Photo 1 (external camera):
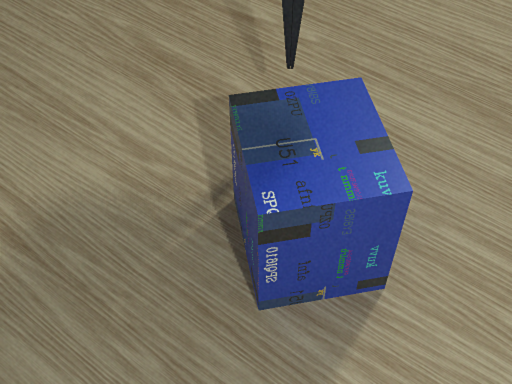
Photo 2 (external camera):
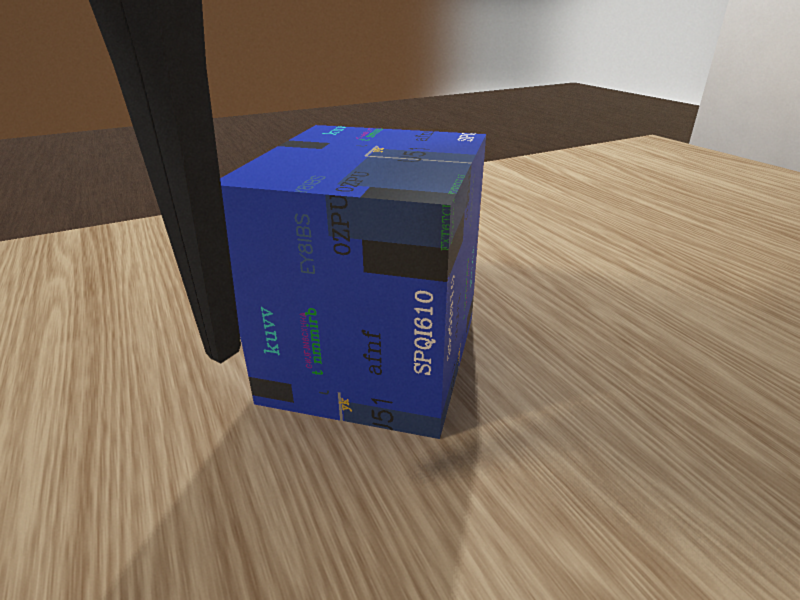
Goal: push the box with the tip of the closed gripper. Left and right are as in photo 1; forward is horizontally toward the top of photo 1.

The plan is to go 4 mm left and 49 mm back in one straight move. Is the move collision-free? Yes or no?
No
